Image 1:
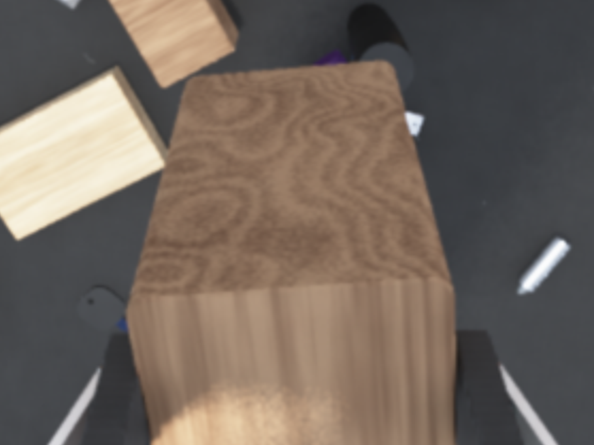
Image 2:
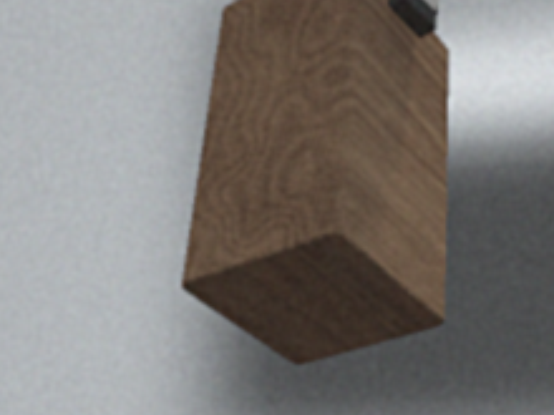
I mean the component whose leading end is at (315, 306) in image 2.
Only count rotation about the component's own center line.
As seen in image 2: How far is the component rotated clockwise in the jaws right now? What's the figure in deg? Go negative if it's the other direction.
4.2
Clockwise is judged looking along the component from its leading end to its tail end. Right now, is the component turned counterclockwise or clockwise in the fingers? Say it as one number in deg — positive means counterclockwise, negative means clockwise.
-4.2
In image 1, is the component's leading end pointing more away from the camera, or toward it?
away
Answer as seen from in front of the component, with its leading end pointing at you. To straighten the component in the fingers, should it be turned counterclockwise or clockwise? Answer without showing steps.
counterclockwise
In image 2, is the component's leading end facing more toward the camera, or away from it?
toward
